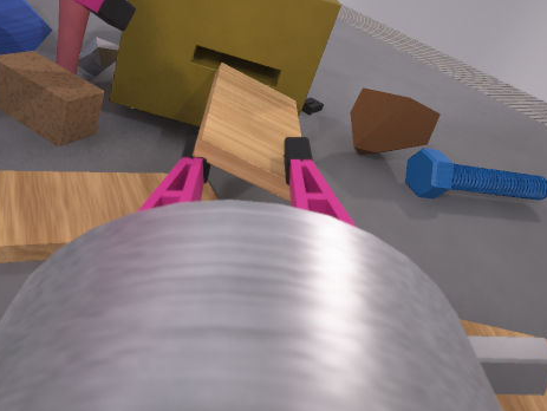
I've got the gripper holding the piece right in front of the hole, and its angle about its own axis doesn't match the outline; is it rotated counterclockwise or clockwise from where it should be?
It's rotated 11° clockwise from where it should be.
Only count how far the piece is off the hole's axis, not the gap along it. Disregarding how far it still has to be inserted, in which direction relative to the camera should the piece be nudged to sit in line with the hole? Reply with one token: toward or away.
toward
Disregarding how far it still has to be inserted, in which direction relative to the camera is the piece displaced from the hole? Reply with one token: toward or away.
away
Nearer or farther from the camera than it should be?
farther
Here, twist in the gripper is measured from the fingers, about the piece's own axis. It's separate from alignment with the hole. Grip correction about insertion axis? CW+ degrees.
-28°
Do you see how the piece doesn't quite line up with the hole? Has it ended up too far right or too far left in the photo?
It's ended up too far right.
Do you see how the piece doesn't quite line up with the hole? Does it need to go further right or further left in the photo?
It needs to go further left.
